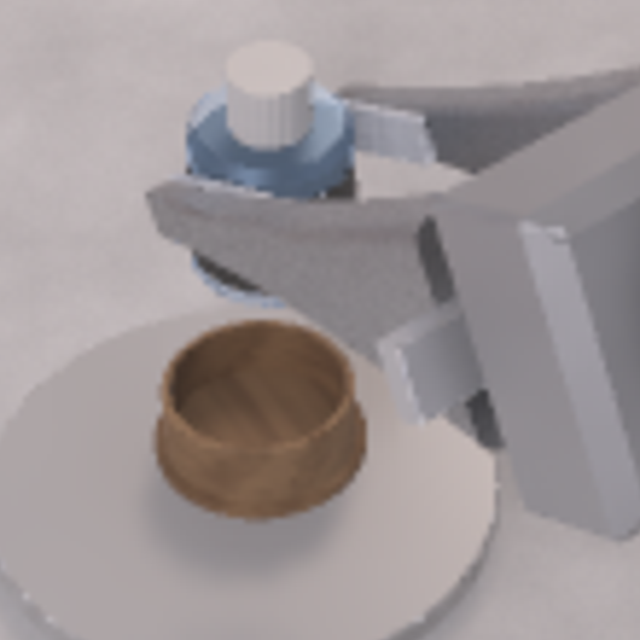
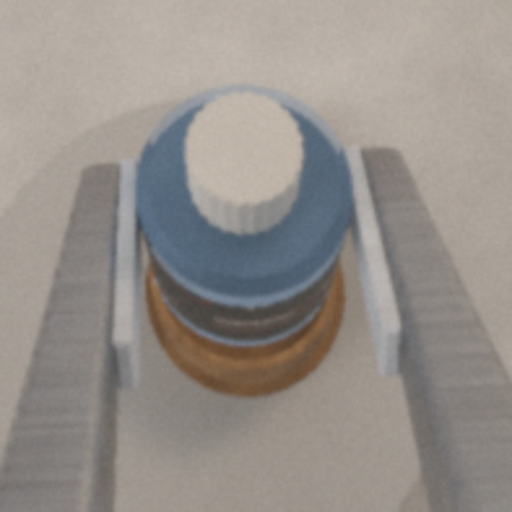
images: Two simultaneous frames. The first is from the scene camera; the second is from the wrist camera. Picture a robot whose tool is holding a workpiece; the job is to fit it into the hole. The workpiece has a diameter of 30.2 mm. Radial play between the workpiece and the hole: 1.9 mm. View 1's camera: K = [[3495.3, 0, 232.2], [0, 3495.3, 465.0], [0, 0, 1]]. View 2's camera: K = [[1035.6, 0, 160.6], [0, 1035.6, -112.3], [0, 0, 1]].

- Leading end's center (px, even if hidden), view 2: [242, 249]
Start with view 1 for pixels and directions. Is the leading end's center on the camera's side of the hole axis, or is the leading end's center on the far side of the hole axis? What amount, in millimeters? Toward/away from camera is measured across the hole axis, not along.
6.8 mm to the camera's side
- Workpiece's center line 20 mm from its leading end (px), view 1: [271, 175]
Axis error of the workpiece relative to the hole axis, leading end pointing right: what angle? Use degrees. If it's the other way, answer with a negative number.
-1
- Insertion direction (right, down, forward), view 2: [0.07, 0.59, 0.81]
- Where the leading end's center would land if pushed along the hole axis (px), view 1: [281, 408]
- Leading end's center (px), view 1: [273, 258]
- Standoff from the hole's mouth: 38.3 mm
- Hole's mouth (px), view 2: [243, 267]
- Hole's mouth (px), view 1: [257, 384]
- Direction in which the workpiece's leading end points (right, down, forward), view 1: [0.03, 0.70, 0.71]
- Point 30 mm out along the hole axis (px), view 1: [251, 268]
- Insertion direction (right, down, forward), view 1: [0.05, 0.70, 0.71]
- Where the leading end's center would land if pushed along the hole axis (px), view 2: [244, 310]
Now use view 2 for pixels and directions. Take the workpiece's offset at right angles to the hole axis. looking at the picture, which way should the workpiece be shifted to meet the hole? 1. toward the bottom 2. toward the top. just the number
2
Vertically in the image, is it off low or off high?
Low
